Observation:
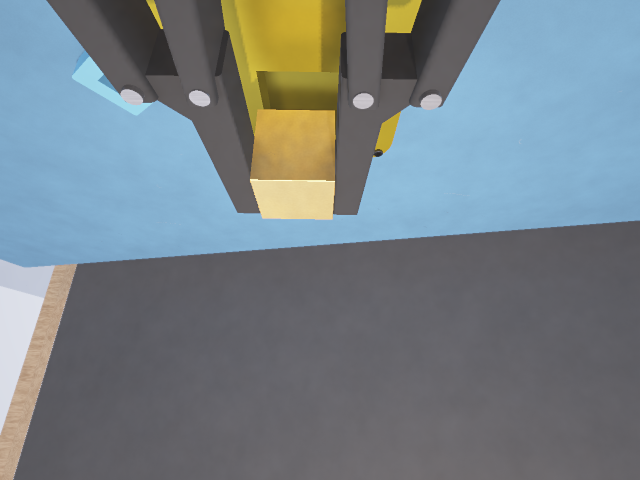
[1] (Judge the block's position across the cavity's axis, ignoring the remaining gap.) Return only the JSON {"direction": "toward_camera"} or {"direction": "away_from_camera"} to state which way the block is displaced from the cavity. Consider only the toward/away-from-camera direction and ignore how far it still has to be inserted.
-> {"direction": "toward_camera"}
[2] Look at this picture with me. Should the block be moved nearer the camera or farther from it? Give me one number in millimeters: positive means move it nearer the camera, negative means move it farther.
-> -3.5 mm
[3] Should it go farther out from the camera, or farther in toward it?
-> Farther out from the camera, 3.5 mm.
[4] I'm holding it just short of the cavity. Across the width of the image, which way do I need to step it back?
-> To the right.
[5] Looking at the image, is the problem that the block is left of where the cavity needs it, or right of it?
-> It's left of it.
